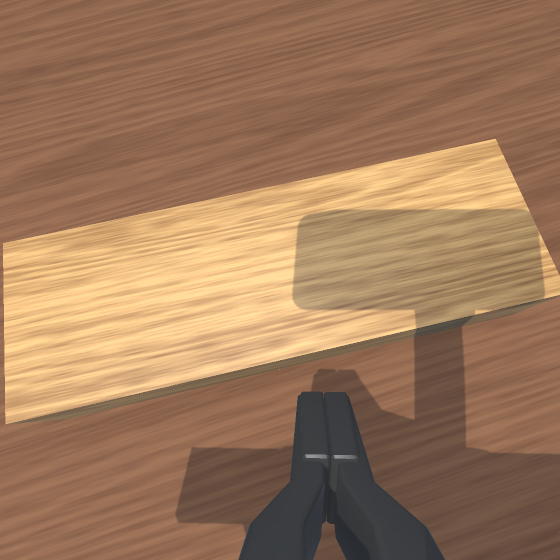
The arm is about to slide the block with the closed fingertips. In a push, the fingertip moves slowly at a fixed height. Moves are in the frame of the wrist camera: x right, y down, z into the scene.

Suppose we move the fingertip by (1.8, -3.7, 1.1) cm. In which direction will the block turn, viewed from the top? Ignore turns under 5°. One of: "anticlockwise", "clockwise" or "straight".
anticlockwise

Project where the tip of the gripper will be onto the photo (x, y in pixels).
(377, 287)
